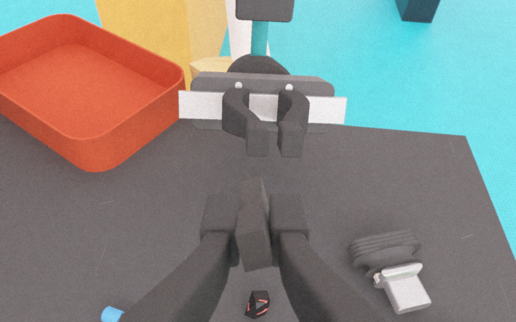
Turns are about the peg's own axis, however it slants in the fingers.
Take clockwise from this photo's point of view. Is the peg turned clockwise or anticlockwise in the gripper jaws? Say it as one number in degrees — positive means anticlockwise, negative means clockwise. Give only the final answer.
14

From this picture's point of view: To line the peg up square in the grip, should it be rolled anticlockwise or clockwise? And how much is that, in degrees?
Clockwise, 14°

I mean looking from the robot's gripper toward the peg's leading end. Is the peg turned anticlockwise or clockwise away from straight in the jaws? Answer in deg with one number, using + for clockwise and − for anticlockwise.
-14
